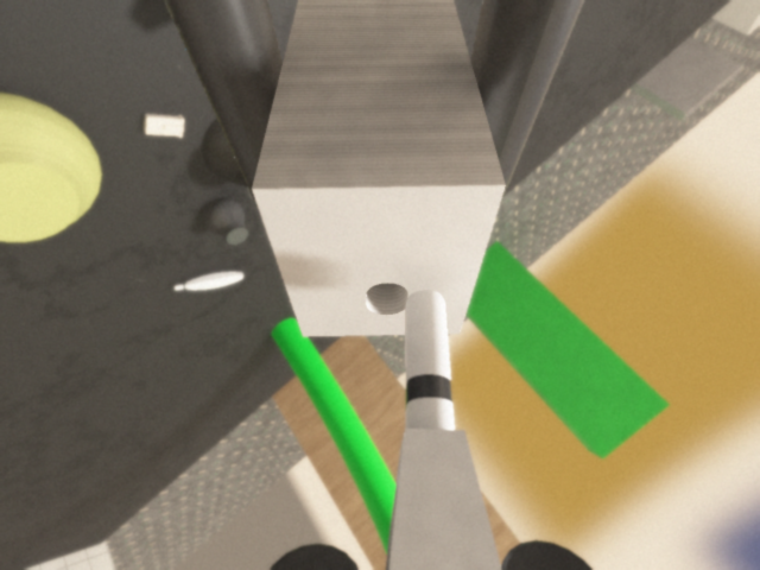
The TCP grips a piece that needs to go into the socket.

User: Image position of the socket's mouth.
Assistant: (387, 299)

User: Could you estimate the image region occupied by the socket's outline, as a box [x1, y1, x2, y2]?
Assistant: [366, 283, 407, 314]

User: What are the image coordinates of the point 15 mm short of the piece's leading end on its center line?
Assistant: (432, 496)

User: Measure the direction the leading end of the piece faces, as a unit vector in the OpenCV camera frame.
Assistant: [0.03, -0.83, 0.56]

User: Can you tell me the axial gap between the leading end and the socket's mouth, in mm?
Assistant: 2.3 mm

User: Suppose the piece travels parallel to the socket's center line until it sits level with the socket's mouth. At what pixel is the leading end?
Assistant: (422, 282)

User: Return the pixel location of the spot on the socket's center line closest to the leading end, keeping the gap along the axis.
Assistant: (387, 320)

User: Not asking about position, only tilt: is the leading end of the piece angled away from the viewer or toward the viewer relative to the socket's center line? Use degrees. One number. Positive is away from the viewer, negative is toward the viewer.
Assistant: -1

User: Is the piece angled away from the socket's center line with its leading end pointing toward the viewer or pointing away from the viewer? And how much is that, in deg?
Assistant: toward, 1 degree

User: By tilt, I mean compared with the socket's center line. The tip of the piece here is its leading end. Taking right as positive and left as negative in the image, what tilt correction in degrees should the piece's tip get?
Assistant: -2°

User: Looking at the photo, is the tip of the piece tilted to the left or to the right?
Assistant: To the right.

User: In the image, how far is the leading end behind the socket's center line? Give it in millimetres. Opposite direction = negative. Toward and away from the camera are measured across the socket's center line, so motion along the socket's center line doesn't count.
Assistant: -2.6

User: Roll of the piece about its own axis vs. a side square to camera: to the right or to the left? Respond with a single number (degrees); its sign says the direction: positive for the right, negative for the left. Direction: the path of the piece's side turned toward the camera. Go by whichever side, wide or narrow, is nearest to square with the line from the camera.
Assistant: 7

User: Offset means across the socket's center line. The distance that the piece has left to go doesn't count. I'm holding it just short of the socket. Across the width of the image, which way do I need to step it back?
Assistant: To the left.

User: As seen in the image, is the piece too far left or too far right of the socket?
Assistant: Too far right

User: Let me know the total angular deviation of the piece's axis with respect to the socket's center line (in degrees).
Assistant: 2 degrees
